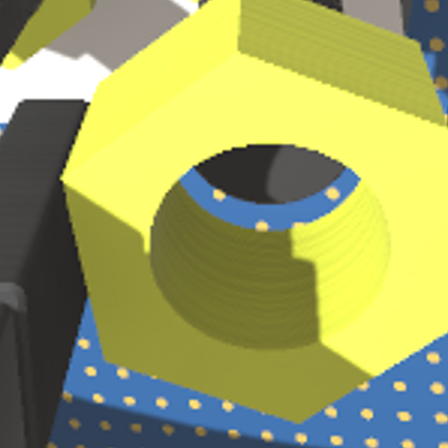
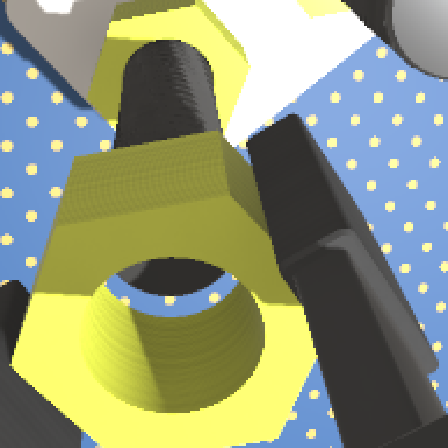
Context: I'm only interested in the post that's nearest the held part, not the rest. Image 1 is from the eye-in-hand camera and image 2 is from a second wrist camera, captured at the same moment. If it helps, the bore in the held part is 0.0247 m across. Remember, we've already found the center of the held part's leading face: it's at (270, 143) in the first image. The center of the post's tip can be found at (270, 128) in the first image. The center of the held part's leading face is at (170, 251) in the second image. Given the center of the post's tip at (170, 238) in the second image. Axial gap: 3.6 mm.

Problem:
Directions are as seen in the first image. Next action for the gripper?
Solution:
It's lined up and straight, so slide it straight on.
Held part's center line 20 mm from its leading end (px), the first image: (270, 248)
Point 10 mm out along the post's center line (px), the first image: (270, 173)
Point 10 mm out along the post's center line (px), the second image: (170, 275)
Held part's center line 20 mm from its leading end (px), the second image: (172, 336)
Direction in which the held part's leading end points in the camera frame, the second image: [0.00, -0.30, 0.95]
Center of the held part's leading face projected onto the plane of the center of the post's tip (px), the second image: (170, 239)
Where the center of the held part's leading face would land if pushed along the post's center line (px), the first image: (270, 128)
